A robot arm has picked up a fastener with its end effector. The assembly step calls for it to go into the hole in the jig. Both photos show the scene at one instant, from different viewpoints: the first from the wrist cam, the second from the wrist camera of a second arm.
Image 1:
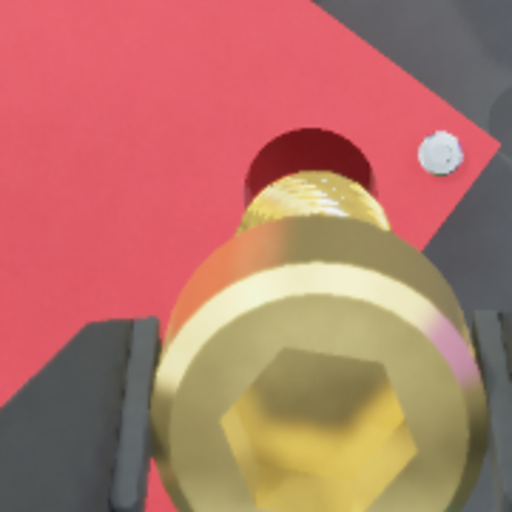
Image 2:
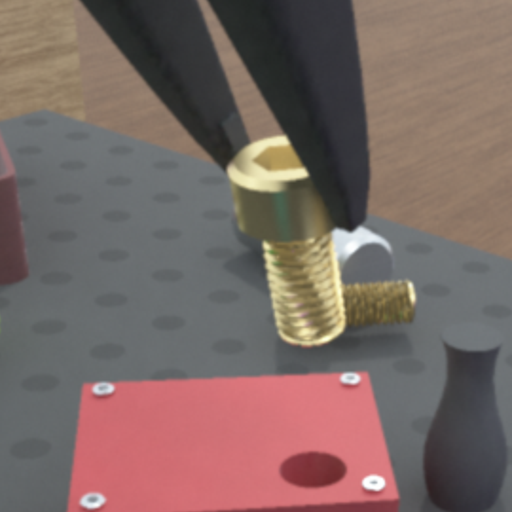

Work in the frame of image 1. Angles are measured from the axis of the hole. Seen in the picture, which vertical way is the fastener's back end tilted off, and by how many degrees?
Down, 9°
